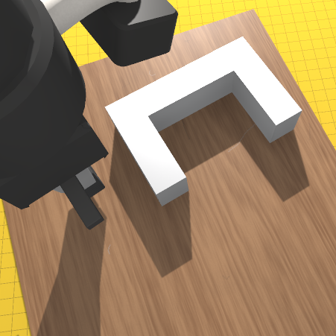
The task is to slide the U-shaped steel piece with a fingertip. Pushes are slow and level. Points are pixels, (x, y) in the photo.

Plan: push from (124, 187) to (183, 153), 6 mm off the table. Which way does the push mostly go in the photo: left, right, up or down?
right

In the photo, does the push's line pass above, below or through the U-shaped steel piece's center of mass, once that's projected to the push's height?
Below it

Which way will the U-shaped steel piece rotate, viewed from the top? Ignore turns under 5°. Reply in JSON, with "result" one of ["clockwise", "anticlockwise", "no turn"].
{"result": "anticlockwise"}
